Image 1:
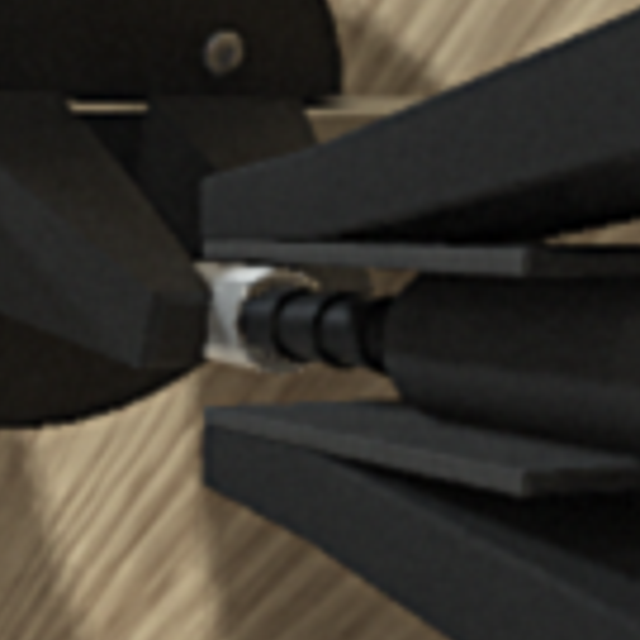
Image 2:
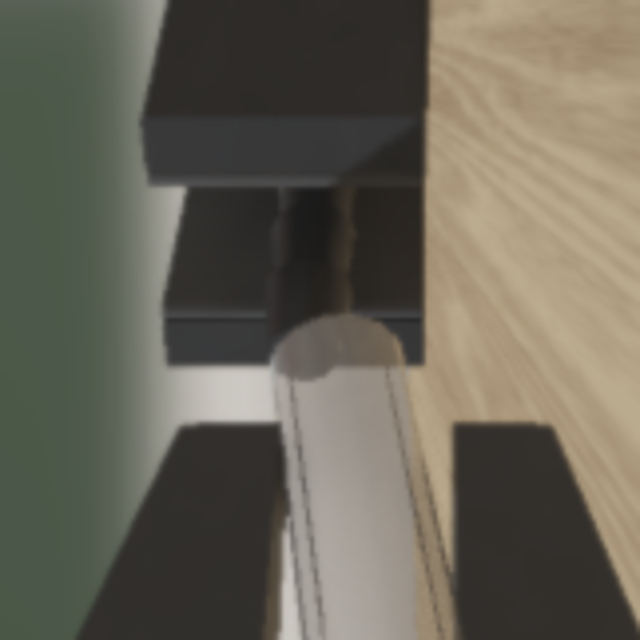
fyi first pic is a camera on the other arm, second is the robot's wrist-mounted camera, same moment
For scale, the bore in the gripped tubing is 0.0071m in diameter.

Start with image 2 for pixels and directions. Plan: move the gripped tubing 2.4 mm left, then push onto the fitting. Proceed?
No. Tilt the gripped tubing's tail end 9 degrees left, pivoting on its leading end. Then make that move, and push it straight on.
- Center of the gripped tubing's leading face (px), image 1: [283, 322]
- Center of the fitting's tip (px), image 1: [264, 321]
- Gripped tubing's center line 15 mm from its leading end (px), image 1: [228, 312]
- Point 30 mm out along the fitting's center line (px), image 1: [121, 305]
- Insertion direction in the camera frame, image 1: [0.35, 0.00, -0.94]
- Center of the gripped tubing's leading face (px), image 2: [336, 361]
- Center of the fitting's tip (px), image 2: [303, 354]
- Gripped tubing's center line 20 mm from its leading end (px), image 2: [375, 595]
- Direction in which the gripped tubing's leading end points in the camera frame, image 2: [-0.16, -0.49, 0.85]
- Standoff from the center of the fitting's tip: 0.9 mm
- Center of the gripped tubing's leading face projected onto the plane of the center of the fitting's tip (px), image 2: [336, 353]
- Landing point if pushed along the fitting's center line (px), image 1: [288, 322]
